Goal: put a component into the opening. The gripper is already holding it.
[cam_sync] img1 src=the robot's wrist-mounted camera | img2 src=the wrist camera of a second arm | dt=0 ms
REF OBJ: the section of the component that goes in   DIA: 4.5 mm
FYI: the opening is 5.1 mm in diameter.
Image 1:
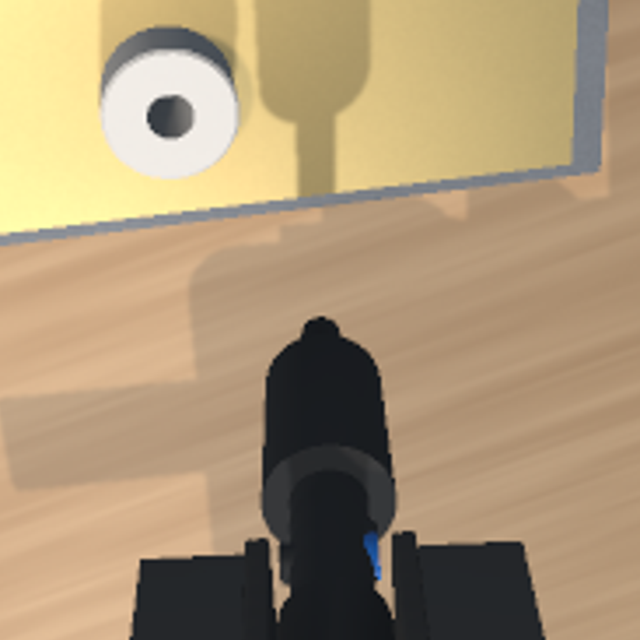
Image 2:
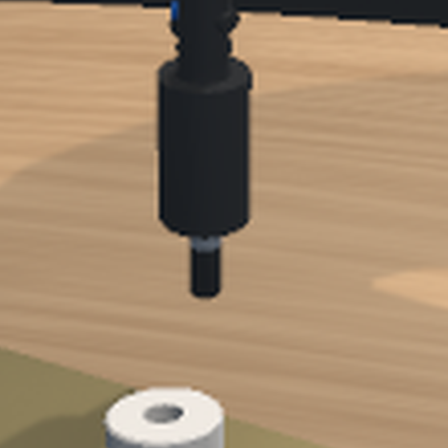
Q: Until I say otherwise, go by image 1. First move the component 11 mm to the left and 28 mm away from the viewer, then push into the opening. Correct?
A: Not yet. That move goes the wrong way. Swing the component's tail end 6 degrees to the right and 6 degrees away from the viewer, pivoting on its tip. Move the component 11 mm to the left and 28 mm toward the viewer. Then slide it straight in.
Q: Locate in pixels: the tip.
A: (320, 333)
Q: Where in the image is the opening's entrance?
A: (170, 116)
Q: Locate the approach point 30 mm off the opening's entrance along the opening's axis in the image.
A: (186, 250)
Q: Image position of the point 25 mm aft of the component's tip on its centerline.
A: (326, 452)
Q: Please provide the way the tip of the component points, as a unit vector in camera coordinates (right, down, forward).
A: [-0.02, -0.39, 0.92]
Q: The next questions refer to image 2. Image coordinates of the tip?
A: (205, 290)
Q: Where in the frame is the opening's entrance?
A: (163, 413)
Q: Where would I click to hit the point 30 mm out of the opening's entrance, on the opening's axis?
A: (148, 186)
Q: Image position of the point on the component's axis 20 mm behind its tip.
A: (204, 164)
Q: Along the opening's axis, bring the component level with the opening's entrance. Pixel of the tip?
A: (206, 311)
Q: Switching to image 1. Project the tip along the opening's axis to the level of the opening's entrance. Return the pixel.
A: (316, 319)
